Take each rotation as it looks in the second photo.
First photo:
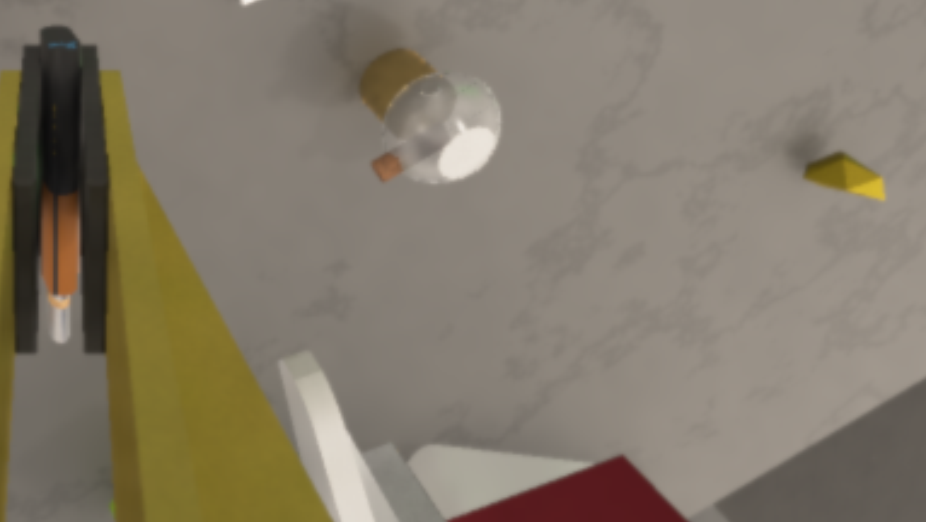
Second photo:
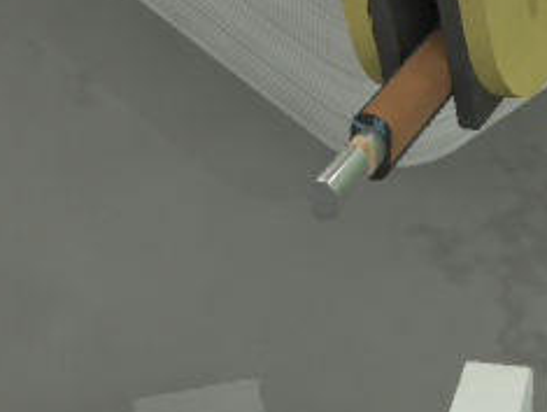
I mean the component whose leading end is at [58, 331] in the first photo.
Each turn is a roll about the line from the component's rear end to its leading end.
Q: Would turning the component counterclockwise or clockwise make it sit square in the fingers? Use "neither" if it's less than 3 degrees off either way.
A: Counterclockwise
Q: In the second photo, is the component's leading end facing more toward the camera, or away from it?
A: Toward
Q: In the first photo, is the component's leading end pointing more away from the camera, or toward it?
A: Away
